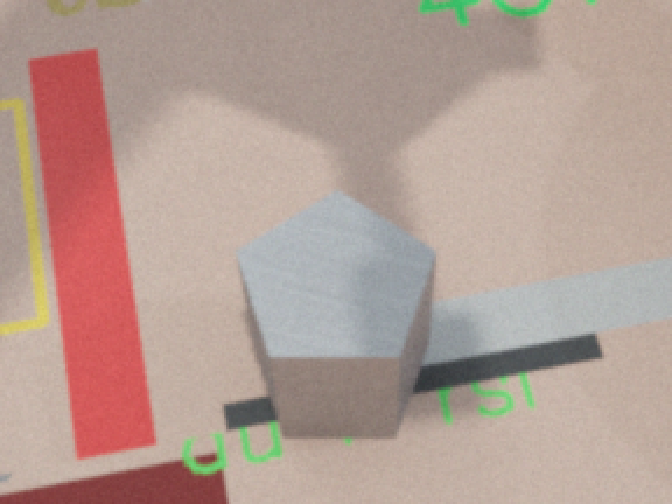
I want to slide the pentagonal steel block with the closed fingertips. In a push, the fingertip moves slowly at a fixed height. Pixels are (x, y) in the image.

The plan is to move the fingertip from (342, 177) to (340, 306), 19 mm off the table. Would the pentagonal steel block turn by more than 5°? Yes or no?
No
